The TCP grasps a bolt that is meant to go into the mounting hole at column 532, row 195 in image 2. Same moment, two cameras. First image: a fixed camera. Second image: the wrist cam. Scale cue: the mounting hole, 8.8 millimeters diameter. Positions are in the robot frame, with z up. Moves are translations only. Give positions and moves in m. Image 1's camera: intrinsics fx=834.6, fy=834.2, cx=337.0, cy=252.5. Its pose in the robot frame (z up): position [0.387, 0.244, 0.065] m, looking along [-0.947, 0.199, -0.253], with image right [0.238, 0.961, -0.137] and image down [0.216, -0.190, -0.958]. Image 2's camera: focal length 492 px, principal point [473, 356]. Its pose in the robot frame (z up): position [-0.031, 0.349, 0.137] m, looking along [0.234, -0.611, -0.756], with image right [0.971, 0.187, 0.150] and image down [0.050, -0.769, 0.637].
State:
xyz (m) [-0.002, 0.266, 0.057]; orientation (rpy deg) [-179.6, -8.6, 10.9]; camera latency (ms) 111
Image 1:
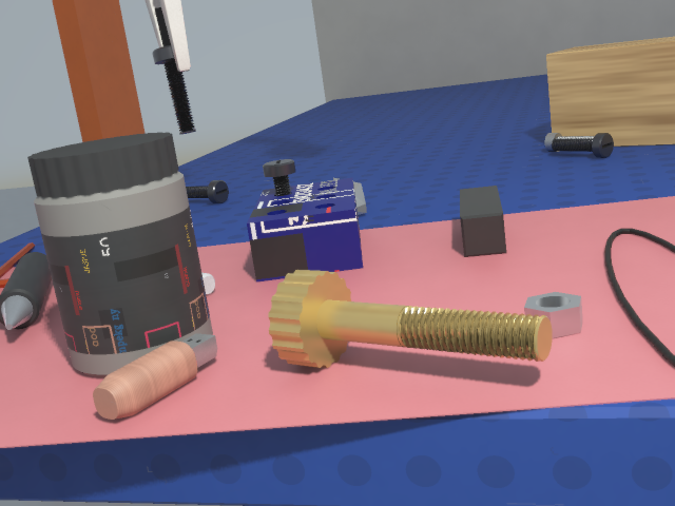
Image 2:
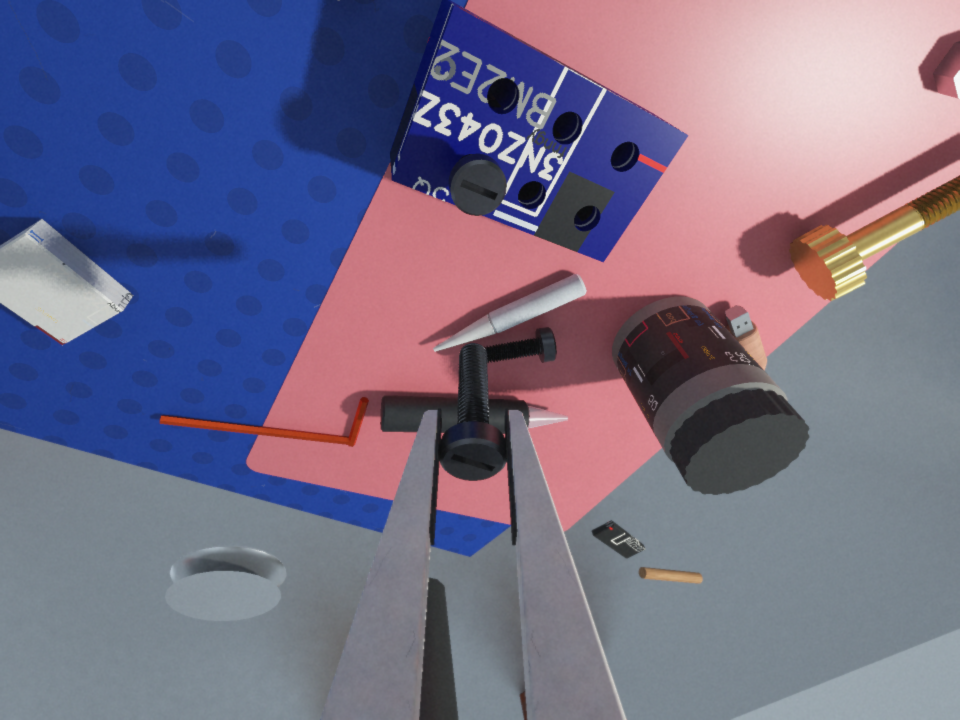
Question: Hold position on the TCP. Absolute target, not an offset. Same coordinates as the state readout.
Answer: [-0.002, 0.266, 0.057]
